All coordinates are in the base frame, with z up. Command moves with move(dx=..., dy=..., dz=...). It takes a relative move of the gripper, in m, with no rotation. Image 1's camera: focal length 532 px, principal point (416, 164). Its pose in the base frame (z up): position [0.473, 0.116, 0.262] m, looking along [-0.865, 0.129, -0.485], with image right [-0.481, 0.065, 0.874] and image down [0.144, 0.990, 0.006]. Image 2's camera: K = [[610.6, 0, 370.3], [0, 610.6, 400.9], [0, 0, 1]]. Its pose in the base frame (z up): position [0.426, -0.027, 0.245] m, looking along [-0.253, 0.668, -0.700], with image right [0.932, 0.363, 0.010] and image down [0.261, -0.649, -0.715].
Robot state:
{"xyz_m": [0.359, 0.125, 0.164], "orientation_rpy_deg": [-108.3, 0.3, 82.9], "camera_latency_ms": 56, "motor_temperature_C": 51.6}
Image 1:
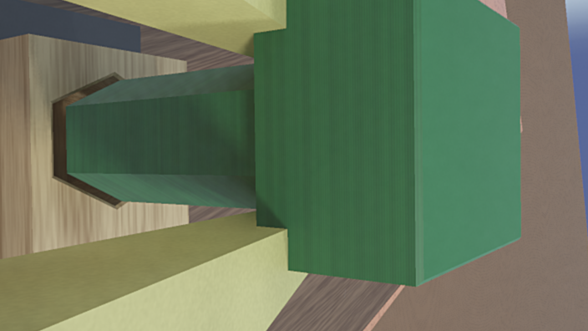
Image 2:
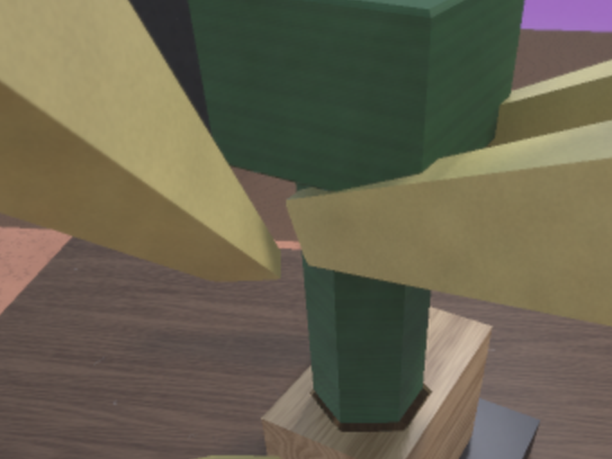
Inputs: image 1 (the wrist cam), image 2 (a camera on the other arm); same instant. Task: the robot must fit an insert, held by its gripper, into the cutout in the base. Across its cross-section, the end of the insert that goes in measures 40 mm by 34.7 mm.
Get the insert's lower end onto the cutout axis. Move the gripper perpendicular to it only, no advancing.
move(dx=0.001, dy=0.000, dz=0.000)
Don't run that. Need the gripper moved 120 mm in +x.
move(dx=0.120, dy=0.000, dz=0.000)
